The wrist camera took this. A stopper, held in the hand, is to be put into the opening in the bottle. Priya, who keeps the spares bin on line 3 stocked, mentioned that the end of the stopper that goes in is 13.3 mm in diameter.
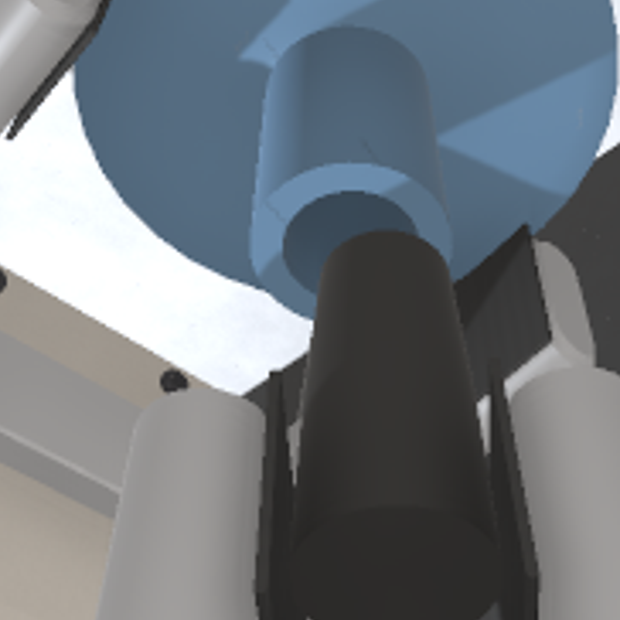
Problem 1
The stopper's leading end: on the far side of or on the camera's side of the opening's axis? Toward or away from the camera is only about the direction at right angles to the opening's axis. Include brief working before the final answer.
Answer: Tip at (385, 282), opening at (351, 248)
Gap along the axis ≈ 14.8 mm
Pushed straight in, it lands at (379, 188)
Its miss has a component of 58.6 px towards the camera
Scale that way ≈ 8.18 px/mm
Offset = 58.6 / 8.18 = 7.2 mm
Answer: Camera's side
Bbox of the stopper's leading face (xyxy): [319, 230, 450, 331]
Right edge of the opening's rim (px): (419, 245)
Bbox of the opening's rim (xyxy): [282, 190, 419, 302]
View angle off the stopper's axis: 40 deg
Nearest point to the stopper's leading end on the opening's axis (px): (353, 346)
